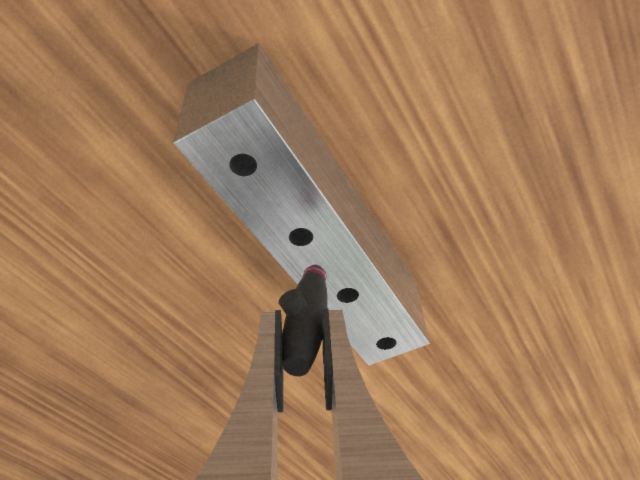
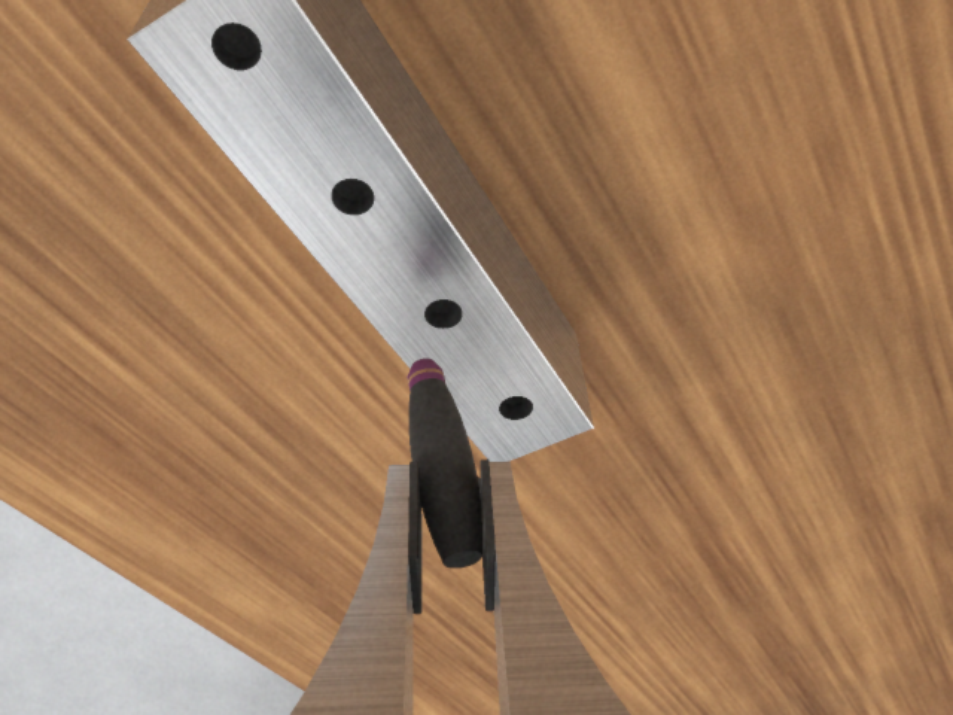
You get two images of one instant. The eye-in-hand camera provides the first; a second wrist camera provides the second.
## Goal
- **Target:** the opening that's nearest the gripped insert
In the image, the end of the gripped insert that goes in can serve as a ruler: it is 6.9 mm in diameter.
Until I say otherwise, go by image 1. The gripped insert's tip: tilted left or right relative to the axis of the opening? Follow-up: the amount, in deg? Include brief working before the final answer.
Tip at (315, 270)
30 mm back along its center line: (302, 337)
If it were straight, that would be at (320, 352)
The difference has a component of 17.4 px left
At about 3.86 px/mm, that's 17.4 / 3.86 = 4.5 mm
Its rear end leans asin(4.5 / 30) = 9° that way, so its tip points right
Answer: right, 9°

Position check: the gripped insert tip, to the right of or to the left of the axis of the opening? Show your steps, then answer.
Tip at (315, 270), opening at (301, 237)
Gap along the axis ≈ 15.2 mm
Pushed straight in, it lands at (313, 236)
Its miss has a component of 12.9 px right
Scale that way ≈ 3.14 px/mm
Offset = 12.9 / 3.14 = 4.1 mm
Answer: right

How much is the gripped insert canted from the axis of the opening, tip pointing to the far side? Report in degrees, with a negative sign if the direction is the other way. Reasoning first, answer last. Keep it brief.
If it were straight, the gripped insert would be seen about 46° from end-on
It's seen about 36° from end-on
Its rear end leans 46 - 36 = 10° to the near side, so its tip points to the far side
Answer: 10
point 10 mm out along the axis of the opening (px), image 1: (301, 259)
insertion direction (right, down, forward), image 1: [-0.04, -0.68, 0.73]
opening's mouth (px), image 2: (443, 314)
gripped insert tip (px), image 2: (423, 365)
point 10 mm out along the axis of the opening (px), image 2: (444, 346)
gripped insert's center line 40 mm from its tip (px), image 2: (462, 557)
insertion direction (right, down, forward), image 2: [-0.04, -0.68, 0.73]
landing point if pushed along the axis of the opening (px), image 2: (423, 314)
